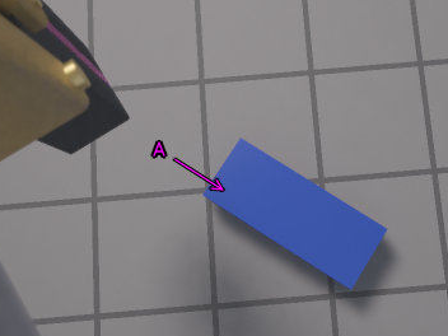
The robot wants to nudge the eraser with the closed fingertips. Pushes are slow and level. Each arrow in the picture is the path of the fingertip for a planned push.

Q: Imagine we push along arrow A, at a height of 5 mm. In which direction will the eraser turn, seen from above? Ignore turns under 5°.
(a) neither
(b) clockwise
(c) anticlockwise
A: a
